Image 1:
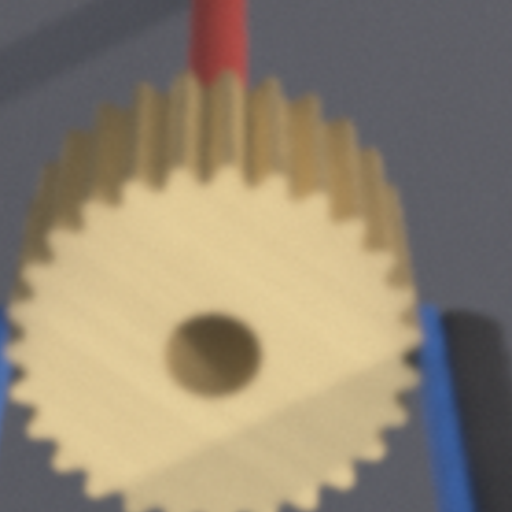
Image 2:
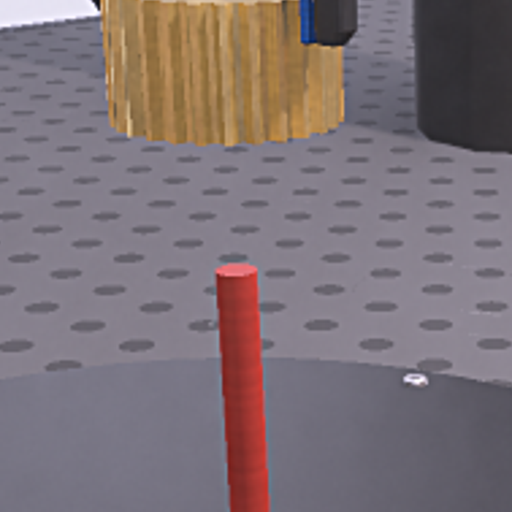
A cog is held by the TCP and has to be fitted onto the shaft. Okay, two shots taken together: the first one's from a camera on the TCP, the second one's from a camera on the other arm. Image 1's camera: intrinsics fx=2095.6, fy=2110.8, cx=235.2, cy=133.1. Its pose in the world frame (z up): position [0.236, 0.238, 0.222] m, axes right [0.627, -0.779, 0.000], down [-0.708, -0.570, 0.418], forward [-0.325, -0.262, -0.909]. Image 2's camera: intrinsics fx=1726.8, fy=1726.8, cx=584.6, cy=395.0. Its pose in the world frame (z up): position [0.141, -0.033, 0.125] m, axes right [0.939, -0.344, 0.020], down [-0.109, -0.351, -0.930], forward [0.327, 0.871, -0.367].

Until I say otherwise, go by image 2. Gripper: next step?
It's lined up and straight, so guide it straight on.
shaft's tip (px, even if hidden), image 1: (215, 135)
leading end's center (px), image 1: (214, 244)
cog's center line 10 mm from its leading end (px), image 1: (213, 307)
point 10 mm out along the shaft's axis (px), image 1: (214, 186)
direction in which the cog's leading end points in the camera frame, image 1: [0.00, -0.42, 0.91]
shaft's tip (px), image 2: (236, 270)
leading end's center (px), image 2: (228, 119)
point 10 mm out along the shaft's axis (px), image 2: (232, 197)
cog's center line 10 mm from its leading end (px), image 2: (224, 41)
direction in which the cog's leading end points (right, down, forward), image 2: [-0.02, 0.93, 0.37]
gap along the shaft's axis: 20.4 mm
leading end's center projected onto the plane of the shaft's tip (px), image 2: (236, 270)
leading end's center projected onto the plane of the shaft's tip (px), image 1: (216, 135)
